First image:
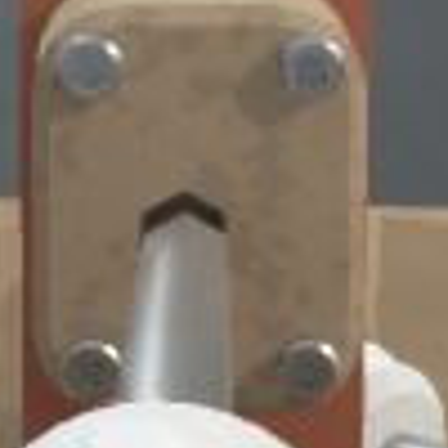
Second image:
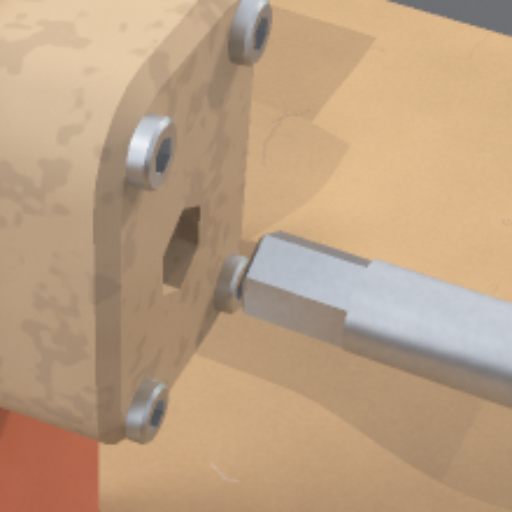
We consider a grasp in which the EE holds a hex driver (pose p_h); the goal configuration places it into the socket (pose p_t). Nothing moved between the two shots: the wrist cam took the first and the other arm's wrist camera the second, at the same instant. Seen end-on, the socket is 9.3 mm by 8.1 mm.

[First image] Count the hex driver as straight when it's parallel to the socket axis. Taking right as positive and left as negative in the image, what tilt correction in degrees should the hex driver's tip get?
-2.5°

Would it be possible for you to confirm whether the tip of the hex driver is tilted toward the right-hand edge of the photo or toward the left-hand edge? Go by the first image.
It is tilted toward the right-hand edge.
